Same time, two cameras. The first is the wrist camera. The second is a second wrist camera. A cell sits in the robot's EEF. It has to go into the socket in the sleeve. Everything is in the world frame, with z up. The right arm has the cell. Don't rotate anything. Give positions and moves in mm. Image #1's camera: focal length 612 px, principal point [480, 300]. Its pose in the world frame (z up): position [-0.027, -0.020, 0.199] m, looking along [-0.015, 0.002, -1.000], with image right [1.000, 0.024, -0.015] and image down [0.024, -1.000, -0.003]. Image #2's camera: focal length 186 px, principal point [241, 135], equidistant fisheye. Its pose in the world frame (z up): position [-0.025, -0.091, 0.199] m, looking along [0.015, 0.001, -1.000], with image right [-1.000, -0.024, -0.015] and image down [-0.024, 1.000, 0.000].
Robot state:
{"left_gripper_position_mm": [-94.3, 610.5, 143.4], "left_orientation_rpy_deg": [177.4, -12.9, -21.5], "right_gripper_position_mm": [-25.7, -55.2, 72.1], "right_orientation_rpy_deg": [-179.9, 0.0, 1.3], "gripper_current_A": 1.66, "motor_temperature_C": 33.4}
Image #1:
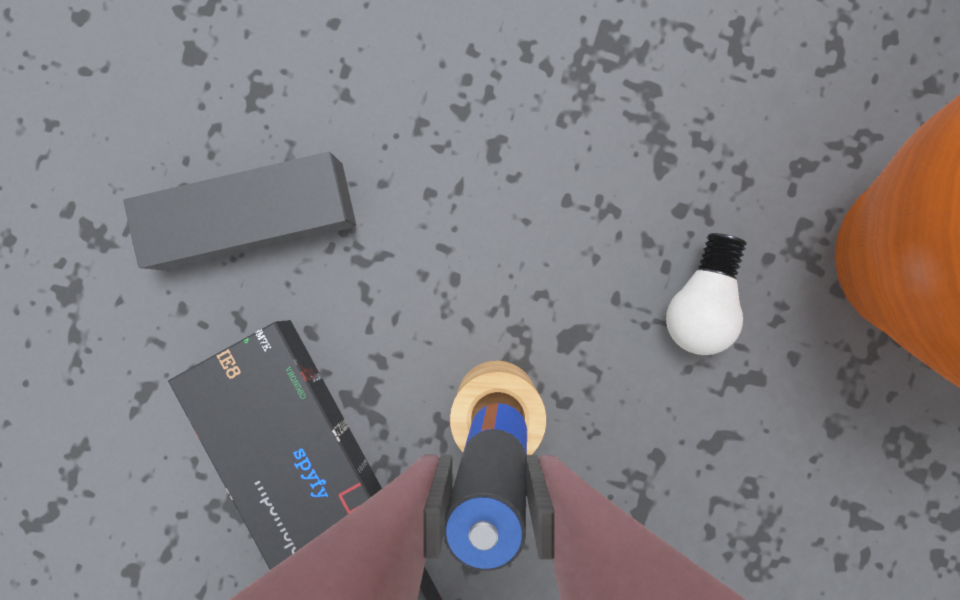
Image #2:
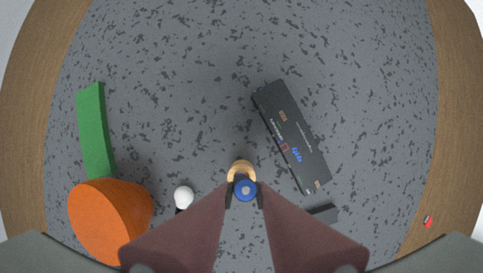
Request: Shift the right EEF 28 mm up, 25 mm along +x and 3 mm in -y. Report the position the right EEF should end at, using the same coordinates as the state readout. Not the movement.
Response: [-0.7, -58.2, 100.1]

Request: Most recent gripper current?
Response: 1.66 A
